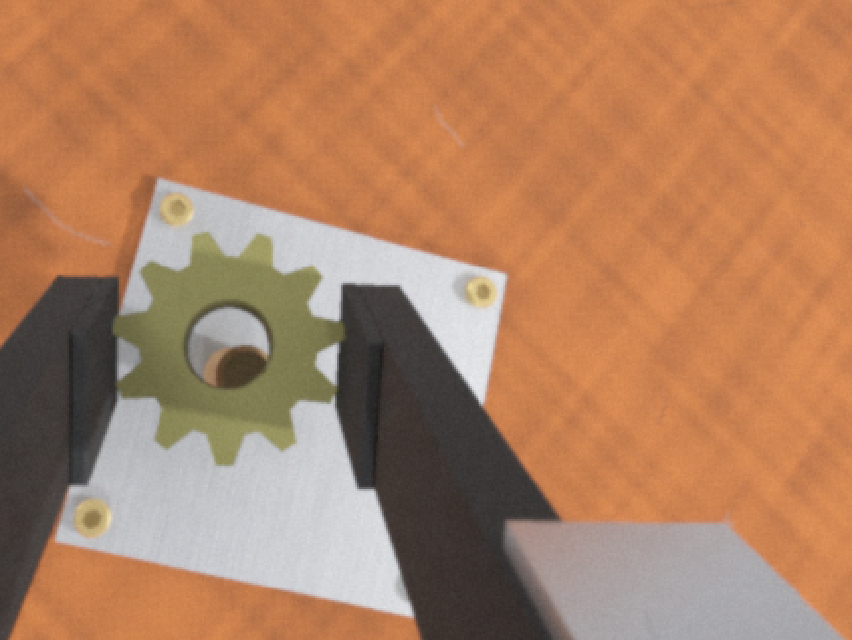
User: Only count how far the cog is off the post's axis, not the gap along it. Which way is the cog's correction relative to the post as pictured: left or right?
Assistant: Right

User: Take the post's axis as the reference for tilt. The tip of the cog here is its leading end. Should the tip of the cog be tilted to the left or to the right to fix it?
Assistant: The tip should be tilted to the left.

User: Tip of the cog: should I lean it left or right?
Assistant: Left.

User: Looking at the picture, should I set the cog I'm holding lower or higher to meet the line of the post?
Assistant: lower

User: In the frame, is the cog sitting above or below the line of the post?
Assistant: Above

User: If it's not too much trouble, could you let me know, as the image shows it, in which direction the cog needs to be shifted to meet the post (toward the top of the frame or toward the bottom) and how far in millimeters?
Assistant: Toward the bottom of the frame, 4.6 mm
